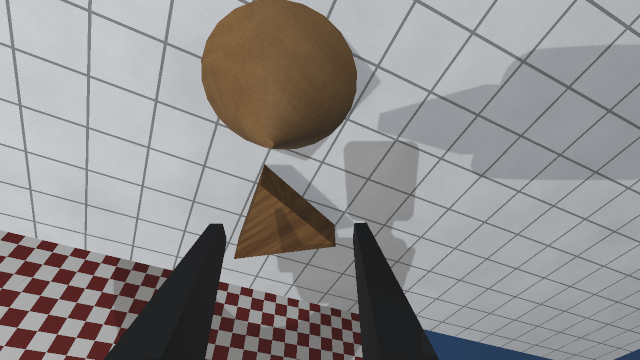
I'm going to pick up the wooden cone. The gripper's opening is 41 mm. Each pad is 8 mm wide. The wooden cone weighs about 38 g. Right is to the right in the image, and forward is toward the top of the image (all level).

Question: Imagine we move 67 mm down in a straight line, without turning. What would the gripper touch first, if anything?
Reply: The wooden cone
